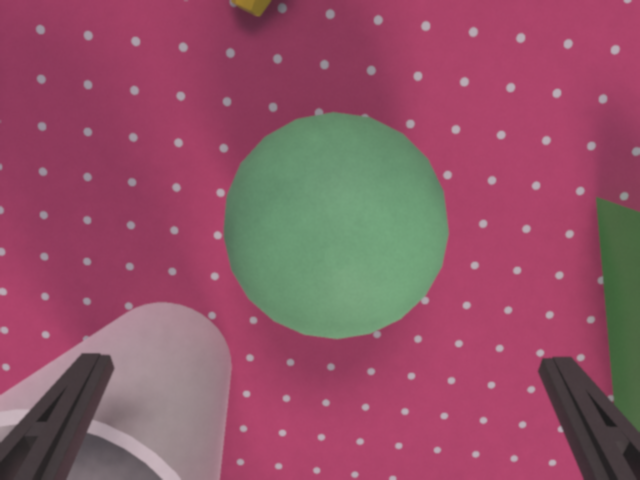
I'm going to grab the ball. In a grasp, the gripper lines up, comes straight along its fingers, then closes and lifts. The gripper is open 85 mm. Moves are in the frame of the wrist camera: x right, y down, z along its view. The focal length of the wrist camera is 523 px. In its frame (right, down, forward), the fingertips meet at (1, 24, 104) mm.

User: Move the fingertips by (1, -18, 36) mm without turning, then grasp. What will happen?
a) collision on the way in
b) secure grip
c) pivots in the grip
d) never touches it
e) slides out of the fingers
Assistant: e

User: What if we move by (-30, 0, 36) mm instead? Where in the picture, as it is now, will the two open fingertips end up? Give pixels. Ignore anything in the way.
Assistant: (54, 329) and (369, 331)

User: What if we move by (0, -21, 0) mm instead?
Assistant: (113, 253) and (539, 255)
